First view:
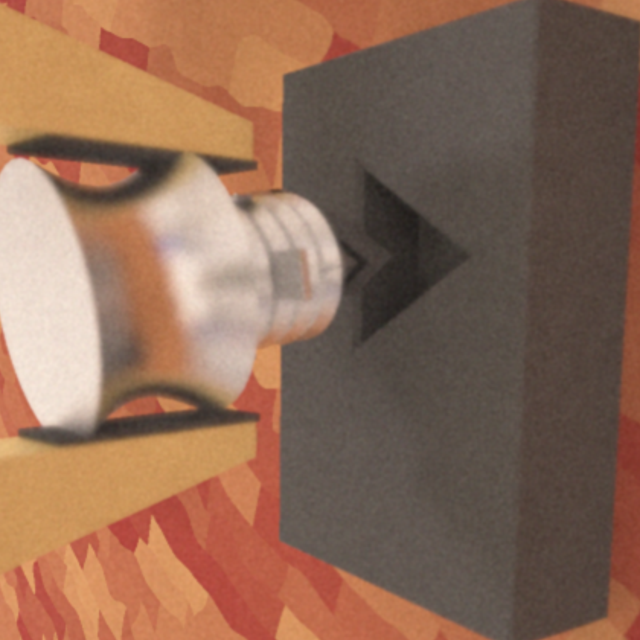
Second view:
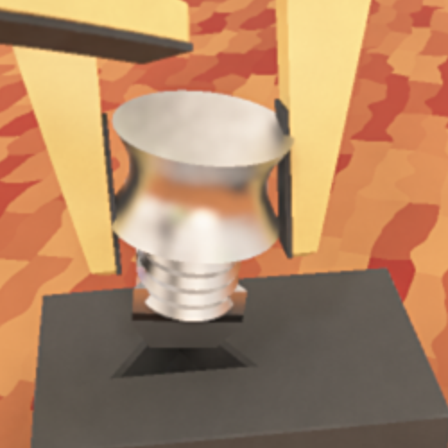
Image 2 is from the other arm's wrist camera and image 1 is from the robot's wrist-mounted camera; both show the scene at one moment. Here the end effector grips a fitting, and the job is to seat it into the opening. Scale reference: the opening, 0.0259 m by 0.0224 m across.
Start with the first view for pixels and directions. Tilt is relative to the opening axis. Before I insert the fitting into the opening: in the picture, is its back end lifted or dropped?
Dropped
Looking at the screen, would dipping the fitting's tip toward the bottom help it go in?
Yes
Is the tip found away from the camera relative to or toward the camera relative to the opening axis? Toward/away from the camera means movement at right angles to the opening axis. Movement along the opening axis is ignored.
away
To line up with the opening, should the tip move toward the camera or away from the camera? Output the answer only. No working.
toward
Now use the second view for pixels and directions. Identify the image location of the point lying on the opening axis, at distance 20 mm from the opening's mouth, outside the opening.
(175, 262)
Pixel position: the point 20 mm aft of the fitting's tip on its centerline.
(190, 249)
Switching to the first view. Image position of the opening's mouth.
(390, 257)
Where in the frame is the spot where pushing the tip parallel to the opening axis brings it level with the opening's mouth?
(380, 257)
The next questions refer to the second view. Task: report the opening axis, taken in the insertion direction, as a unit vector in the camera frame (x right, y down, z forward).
[0.01, 0.79, 0.61]
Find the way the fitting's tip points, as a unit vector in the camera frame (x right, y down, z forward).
[-0.13, 0.79, 0.60]
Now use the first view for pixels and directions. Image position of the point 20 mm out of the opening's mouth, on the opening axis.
(269, 254)
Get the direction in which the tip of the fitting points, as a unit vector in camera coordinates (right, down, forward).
[0.81, -0.20, 0.54]
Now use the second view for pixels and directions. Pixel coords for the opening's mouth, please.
(181, 347)
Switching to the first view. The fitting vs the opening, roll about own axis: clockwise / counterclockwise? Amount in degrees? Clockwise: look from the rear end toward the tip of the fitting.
counterclockwise, 2°
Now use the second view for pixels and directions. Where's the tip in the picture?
(180, 336)
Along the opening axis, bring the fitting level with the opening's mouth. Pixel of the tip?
(182, 353)
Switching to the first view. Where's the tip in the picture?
(357, 257)
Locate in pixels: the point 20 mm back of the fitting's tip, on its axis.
(234, 276)
